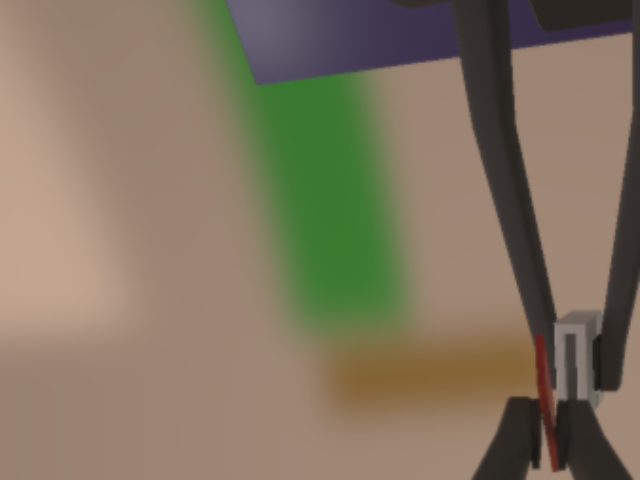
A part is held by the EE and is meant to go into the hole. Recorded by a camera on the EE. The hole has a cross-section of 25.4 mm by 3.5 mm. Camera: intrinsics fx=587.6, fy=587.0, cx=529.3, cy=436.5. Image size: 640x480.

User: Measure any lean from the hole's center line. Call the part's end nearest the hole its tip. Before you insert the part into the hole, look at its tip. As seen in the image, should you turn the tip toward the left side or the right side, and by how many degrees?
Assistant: The right side, 19 degrees

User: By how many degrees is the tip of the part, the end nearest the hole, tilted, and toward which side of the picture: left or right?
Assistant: 19° to the left

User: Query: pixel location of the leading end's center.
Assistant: (545,374)

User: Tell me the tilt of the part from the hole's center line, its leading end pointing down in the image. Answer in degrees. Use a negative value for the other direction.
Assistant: -8

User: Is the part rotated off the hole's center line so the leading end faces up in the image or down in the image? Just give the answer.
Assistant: up

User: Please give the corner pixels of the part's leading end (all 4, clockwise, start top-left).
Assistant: (534,334), (542,333), (555,410), (548,411)

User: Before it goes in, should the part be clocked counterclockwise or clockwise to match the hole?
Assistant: clockwise

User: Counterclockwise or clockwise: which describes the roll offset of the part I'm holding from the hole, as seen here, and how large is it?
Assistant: Counterclockwise, 5°.

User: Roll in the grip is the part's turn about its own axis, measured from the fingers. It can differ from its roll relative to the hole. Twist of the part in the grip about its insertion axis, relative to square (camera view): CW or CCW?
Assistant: CCW

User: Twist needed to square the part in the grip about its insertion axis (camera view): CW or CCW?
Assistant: CW

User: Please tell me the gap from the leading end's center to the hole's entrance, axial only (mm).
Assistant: 28

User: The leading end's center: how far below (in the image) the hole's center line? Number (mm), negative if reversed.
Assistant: -7

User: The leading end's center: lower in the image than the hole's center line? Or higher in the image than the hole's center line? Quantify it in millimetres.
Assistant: 7 mm higher

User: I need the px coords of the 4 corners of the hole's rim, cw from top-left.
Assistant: (564,334), (575,334), (577,409), (567,409)

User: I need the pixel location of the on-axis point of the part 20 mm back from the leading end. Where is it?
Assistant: (547,407)

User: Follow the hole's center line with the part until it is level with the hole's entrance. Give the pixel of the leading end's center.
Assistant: (571,350)

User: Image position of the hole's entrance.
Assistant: (571,372)

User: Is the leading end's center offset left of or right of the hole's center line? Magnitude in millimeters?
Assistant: 0 mm

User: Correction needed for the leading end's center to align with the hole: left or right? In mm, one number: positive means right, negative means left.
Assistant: 0
